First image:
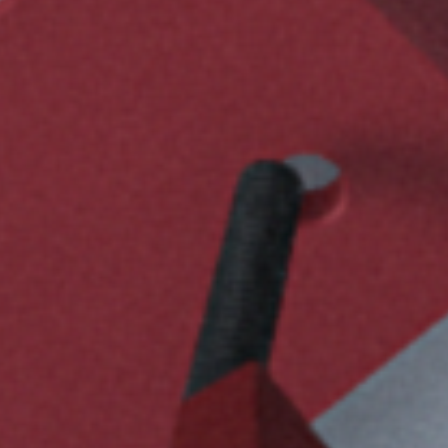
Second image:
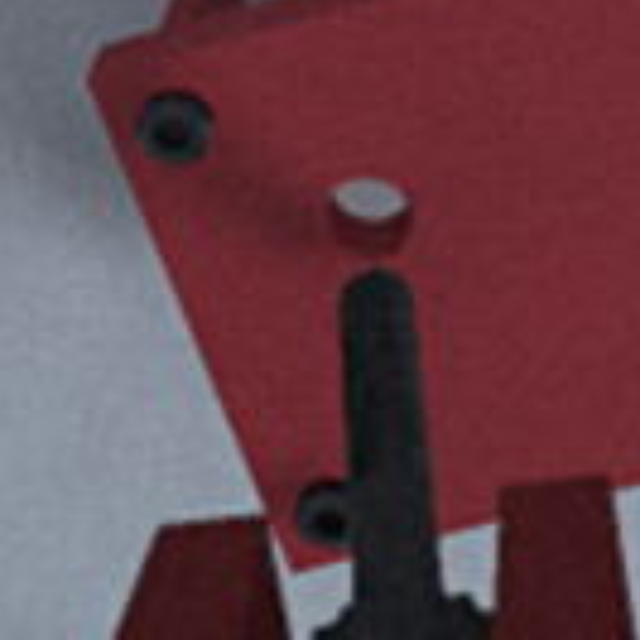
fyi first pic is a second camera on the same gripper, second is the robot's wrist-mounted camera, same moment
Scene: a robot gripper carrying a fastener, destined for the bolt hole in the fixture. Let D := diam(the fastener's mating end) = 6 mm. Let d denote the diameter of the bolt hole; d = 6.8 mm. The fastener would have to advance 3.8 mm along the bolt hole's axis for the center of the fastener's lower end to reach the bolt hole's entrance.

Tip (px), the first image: [271, 184]
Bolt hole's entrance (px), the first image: [305, 191]
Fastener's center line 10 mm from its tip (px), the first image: [251, 271]
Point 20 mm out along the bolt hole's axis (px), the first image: [300, 351]
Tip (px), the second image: [375, 299]
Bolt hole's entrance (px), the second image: [365, 220]
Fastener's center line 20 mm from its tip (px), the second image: [389, 481]
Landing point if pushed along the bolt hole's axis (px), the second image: [380, 267]
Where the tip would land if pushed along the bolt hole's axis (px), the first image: [273, 157]
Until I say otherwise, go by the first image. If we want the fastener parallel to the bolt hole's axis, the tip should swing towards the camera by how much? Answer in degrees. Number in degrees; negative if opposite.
-6
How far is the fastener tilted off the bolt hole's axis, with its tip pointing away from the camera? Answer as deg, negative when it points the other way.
-6
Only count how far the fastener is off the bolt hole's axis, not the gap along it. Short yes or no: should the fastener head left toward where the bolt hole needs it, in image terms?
No
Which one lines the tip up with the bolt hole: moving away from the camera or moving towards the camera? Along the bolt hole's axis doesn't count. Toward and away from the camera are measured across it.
Away
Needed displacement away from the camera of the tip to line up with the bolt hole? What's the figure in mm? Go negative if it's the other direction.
3.2
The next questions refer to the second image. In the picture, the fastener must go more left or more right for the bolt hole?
More left
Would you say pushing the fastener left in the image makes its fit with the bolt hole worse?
No
